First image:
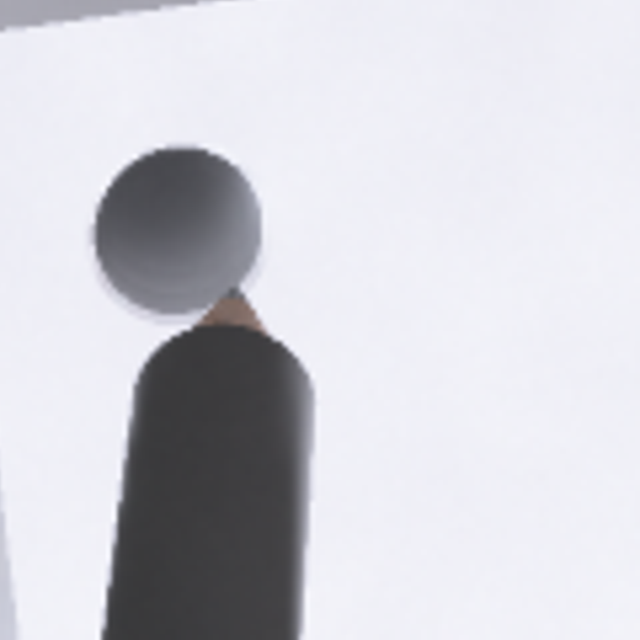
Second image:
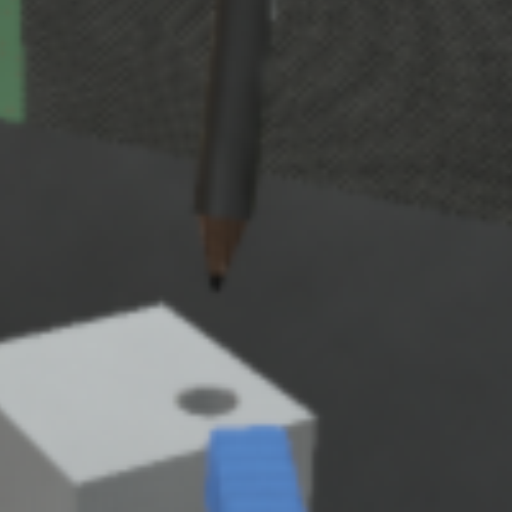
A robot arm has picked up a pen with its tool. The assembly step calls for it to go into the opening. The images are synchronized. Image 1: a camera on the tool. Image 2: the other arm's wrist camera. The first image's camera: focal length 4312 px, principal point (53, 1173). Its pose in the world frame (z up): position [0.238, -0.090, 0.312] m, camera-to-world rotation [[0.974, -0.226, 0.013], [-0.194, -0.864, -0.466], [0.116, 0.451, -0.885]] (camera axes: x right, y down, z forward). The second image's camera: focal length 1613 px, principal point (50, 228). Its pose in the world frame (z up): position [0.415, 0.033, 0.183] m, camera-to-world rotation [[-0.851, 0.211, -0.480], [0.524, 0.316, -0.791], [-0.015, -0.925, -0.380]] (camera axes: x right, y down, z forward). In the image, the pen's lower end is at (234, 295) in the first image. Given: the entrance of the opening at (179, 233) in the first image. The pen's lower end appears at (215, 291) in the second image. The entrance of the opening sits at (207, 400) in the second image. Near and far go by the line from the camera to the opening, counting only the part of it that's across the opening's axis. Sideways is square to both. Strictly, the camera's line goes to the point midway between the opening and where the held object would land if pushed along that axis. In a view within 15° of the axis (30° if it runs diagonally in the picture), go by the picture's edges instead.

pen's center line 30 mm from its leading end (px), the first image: (209, 564)
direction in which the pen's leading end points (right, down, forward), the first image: [0.08, -0.63, 0.77]
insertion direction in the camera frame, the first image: [-0.12, -0.45, 0.88]
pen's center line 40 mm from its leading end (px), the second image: (240, 54)
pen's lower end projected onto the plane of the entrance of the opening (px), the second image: (212, 405)
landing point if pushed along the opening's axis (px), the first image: (180, 200)
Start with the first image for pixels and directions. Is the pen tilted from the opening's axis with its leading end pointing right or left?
right
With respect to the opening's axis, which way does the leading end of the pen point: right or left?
right
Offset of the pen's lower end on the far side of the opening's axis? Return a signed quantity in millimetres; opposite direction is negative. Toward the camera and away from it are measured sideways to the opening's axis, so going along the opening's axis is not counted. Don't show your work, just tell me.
-2
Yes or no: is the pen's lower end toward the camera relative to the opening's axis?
yes
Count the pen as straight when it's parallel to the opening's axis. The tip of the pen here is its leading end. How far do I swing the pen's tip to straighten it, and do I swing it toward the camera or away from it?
5°, away from the camera
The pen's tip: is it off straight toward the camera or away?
Toward, by 5°.
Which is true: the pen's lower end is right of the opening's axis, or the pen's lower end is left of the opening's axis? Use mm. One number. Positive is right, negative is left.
+1
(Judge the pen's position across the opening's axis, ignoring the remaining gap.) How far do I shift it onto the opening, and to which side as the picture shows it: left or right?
1 mm to the left
